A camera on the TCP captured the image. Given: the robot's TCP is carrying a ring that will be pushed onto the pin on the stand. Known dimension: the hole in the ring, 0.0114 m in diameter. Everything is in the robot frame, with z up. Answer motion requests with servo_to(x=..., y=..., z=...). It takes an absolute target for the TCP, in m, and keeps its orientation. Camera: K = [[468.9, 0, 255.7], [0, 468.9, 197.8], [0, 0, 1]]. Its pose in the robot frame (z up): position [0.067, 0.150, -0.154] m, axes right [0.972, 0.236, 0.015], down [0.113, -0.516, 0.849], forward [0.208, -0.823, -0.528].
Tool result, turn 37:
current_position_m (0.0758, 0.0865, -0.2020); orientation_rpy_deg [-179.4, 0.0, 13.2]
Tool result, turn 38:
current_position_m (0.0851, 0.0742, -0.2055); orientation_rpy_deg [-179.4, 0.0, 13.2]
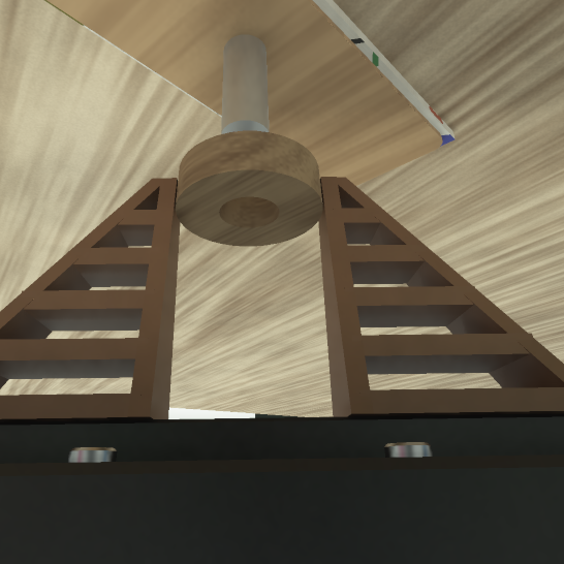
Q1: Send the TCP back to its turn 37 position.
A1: servo_to(x=0.0758, y=0.0865, z=-0.2020)

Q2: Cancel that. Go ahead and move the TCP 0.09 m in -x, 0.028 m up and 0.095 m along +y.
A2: servo_to(x=-0.0049, y=0.1692, z=-0.1775)

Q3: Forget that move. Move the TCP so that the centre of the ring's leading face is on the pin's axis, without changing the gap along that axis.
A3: servo_to(x=0.0848, y=0.0724, z=-0.2055)
